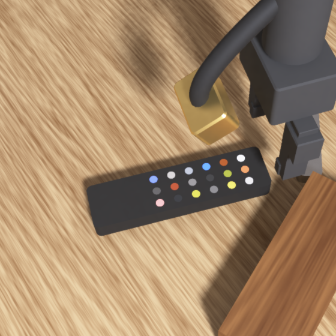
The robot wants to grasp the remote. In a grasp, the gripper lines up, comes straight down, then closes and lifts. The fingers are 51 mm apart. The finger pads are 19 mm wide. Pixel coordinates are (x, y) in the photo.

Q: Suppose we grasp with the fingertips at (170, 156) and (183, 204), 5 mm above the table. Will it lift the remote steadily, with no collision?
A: No
